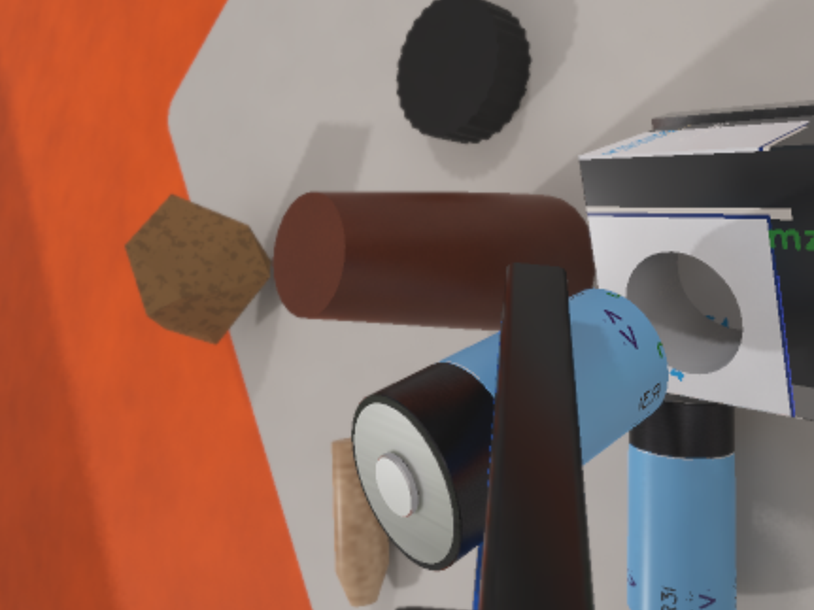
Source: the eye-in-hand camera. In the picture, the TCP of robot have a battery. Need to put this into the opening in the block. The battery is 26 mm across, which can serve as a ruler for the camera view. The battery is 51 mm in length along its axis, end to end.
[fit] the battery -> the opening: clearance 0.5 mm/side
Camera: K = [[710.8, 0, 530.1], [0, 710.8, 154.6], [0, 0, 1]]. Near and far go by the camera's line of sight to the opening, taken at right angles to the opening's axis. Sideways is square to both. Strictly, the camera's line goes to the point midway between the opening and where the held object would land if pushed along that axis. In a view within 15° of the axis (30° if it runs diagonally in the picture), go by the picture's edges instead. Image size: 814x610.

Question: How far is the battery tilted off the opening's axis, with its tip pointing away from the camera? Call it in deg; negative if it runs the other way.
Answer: -3

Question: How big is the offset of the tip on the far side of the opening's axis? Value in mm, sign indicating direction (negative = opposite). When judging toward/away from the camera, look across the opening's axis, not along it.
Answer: 4.0

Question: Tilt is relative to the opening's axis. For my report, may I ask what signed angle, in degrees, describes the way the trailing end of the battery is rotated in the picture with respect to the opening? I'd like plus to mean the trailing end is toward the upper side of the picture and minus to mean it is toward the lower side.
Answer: +4°
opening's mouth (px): (680, 313)
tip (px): (612, 352)
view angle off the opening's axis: 36°
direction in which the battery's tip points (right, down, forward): [0.69, -0.18, 0.70]
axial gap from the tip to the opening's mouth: 20.1 mm
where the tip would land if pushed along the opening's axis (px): (662, 314)
